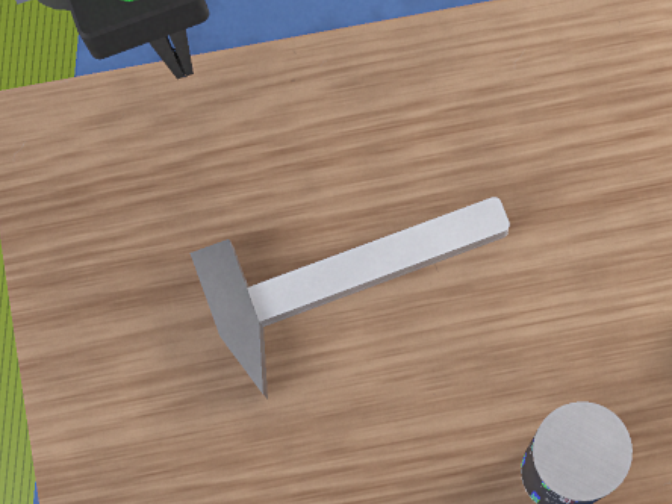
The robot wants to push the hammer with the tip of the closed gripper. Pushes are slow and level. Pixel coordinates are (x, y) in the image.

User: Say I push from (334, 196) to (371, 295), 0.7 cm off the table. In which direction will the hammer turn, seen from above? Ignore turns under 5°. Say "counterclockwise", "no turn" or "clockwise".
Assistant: clockwise
